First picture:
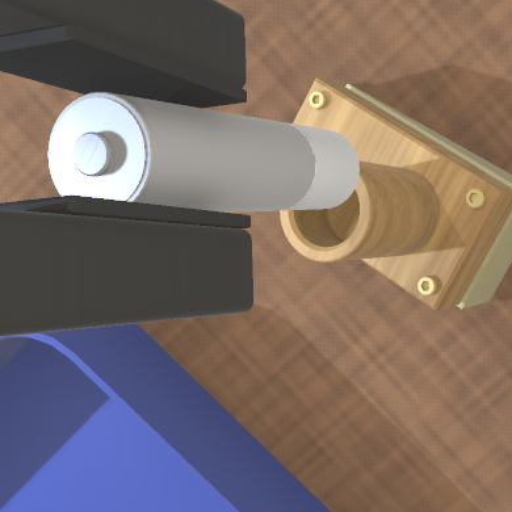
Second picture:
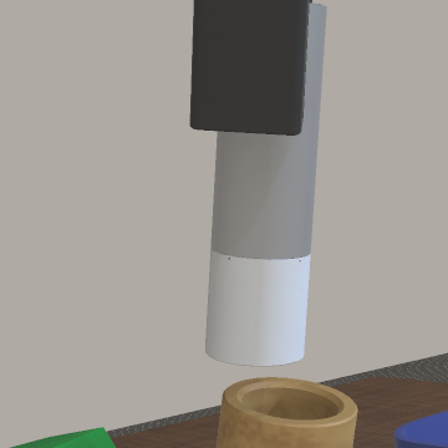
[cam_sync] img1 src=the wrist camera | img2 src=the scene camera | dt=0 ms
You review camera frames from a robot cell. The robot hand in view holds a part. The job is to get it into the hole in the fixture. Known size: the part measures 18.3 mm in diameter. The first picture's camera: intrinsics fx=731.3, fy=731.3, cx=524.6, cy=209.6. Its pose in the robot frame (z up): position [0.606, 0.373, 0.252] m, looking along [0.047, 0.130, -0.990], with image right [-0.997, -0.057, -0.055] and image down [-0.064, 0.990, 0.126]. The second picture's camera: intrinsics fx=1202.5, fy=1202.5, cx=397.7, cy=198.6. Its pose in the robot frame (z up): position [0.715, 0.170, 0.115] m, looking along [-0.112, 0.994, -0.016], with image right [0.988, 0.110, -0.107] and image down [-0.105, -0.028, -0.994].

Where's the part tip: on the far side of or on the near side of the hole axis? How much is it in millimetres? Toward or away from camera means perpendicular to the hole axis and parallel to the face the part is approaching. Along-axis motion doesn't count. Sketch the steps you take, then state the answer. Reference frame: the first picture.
The first picture: tip at x=324, y=169, hole at x=323, y=209
The second picture: tip at x=254, y=354, hole at x=290, y=399
Let g be the gap along the axis, d the offset away from the first picture's camera, and s the offset downward in the first picture
s ≈ -9.5 mm
In the first picture it looks 0.3 mm out along the axis: 0.55 g + 0.84 d + 0.04 s = 0.3
In the second picture it looks 7.5 mm out along the axis: 0.94 g - 0.05 d + 0.33 s = 7.5
Solving: g = 11.0 mm, d = -6.4 mm
Answer: Near side, 6.4 mm

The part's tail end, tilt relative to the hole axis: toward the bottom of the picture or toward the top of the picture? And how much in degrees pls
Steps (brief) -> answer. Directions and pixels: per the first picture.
Tip at x=324, y=169
50 mm back along its center line: x=170, y=159
If it were straight, that would be at x=153, y=147
The difference has a component of 10.5 px toward the bottom of the picture
At about 6.04 px/mm, that's 10.5 / 6.04 = 1.7 mm
Its tail end leans asin(1.7 / 50) = 2° that way, so its tip points toward the top of the picture
Answer: Down, 2°

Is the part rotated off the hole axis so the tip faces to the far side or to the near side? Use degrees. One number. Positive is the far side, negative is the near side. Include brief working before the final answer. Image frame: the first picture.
If it were straight, the part would be seen about 33° from end-on
It's seen about 29° from end-on
Its tail end leans 33 - 29 = 4° to the near side, so its tip points to the far side
Answer: 4
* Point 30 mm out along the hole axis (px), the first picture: x=242, y=206
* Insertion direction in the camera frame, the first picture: [0.30, 0.02, 0.95]
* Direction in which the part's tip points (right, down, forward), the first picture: [0.24, -0.02, 0.97]
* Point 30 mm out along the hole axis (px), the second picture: x=310, y=250
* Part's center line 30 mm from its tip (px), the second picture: x=264, y=194
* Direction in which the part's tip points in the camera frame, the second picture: [-0.07, 0.99, 0.13]
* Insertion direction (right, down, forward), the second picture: [-0.14, 0.98, 0.17]
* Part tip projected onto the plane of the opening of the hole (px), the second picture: x=247, y=410
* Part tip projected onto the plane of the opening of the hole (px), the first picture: x=349, y=172

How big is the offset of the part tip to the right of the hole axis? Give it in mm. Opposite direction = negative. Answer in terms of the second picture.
-7.9

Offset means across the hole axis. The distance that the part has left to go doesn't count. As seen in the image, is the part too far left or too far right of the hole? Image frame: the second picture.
Too far left
